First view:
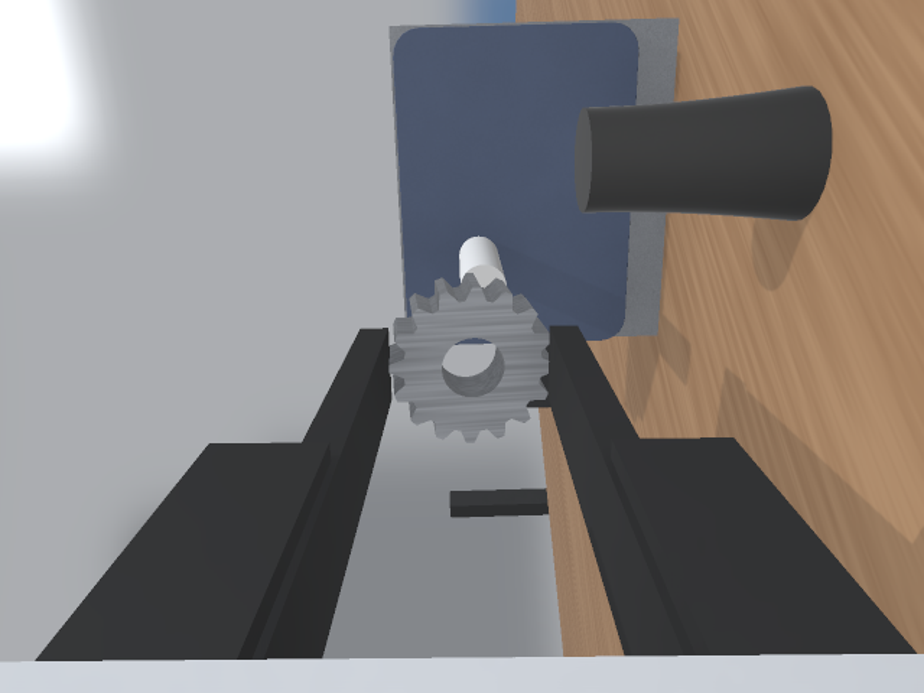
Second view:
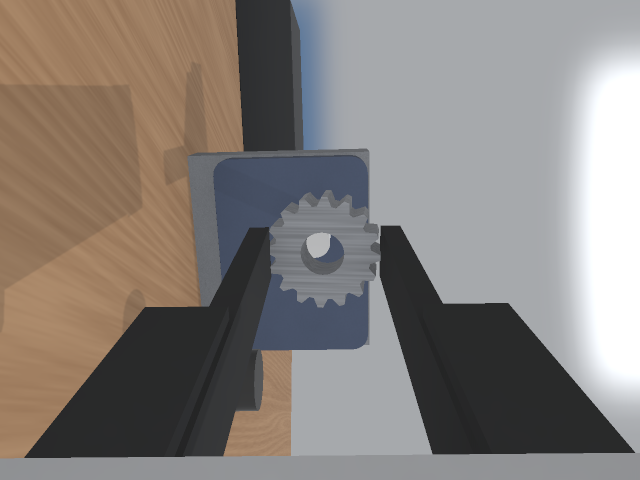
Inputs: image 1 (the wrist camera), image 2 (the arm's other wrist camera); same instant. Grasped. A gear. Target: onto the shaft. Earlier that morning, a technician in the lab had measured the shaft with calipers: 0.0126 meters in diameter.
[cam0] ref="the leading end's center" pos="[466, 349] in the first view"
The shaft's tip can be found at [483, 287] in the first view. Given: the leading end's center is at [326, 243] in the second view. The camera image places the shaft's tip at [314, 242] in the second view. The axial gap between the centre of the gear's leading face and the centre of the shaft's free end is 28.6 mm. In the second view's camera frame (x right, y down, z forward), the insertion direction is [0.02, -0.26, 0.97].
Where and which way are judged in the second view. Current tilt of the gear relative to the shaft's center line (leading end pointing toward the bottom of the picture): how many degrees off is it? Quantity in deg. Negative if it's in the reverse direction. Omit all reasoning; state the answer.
-0.3

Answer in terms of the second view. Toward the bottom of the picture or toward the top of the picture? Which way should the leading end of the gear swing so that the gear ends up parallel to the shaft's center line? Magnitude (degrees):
Down, 0.3°

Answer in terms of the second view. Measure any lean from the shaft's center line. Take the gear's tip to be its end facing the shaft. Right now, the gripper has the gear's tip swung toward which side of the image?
Right

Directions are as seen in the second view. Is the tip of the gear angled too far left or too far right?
Too far right

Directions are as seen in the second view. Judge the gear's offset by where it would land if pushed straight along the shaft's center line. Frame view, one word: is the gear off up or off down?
up

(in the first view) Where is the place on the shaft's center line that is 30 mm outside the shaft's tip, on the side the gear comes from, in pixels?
[488, 320]

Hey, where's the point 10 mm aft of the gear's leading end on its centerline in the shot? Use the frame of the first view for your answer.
[471, 363]

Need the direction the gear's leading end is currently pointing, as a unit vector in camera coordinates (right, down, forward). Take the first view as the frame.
[-0.11, -0.33, 0.94]

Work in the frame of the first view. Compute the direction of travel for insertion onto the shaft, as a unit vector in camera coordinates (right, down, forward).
[-0.01, -0.34, 0.94]

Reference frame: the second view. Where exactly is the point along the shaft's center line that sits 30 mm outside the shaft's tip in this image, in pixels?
[311, 265]

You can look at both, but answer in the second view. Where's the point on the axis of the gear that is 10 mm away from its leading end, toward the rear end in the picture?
[323, 251]

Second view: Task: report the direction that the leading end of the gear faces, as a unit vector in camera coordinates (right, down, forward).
[0.13, -0.26, 0.96]

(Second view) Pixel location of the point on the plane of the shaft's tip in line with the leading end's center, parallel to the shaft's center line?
[327, 224]

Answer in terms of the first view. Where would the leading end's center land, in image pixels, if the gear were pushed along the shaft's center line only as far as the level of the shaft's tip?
[464, 314]

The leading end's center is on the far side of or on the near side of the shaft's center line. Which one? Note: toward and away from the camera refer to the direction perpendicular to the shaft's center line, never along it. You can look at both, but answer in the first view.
Far side

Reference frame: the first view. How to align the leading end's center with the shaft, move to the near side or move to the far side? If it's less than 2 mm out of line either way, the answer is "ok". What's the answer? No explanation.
Near side

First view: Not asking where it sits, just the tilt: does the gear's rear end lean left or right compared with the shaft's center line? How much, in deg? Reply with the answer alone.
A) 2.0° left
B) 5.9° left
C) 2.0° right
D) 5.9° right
D
